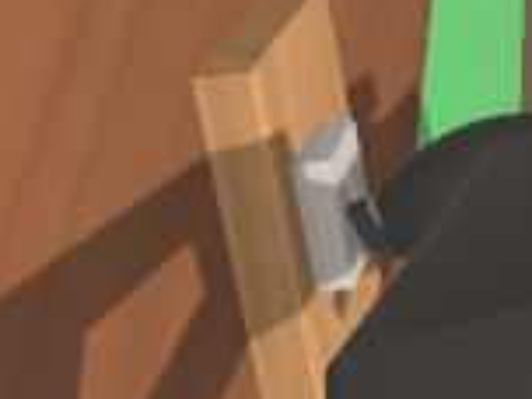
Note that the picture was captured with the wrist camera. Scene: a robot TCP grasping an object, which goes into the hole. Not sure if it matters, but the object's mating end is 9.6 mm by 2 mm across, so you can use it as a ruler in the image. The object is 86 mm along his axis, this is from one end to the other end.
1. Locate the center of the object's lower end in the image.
[358, 228]

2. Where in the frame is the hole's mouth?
[353, 201]

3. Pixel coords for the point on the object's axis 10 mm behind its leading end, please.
[422, 213]

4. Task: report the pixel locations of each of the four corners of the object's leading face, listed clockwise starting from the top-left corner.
[347, 203], [370, 241], [368, 251], [345, 214]

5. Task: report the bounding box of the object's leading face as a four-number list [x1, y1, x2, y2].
[345, 203, 370, 251]

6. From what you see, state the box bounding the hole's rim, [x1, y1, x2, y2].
[344, 164, 362, 238]

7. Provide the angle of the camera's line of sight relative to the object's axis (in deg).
69

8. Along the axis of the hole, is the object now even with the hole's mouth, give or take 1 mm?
yes

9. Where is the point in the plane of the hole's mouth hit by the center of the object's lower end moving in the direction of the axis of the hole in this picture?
[353, 228]

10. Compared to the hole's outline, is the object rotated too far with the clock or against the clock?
against

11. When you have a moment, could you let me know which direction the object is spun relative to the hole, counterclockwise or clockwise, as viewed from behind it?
Counterclockwise

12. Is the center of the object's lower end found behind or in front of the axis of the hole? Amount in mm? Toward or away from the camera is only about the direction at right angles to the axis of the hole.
0.6 mm in front

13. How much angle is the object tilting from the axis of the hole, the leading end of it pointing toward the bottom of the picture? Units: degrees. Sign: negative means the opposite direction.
7

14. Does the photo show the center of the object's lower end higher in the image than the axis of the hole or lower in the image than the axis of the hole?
lower
